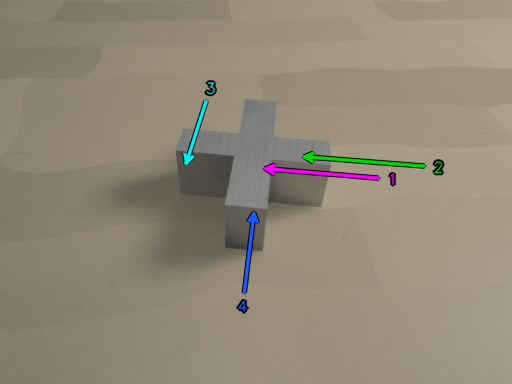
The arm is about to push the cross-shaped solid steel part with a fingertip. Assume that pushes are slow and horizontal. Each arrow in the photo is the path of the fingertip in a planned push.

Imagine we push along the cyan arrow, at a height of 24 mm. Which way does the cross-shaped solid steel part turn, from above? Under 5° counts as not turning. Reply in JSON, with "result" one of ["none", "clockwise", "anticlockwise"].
{"result": "anticlockwise"}

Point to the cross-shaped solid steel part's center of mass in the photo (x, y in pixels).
[253, 168]
